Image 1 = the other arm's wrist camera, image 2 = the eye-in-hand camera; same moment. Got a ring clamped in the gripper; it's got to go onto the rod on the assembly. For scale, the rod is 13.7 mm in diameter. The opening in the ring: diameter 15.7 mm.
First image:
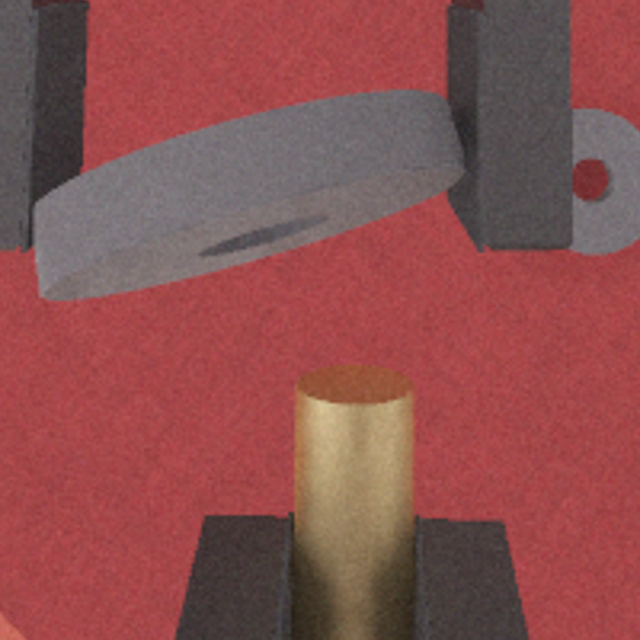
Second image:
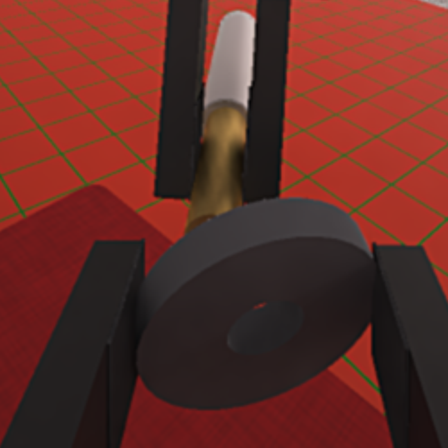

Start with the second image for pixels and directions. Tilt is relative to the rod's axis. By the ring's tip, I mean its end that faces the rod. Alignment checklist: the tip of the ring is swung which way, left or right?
left
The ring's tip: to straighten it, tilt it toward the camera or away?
Away, by 15.0°.
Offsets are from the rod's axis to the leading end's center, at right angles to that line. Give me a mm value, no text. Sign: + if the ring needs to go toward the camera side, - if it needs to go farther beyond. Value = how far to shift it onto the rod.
-4.9
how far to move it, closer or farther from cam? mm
farther, 4.9 mm
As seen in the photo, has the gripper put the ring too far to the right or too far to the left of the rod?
It has put it too far to the right.
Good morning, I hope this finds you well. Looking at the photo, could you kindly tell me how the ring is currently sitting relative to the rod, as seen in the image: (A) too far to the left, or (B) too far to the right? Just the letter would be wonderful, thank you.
B
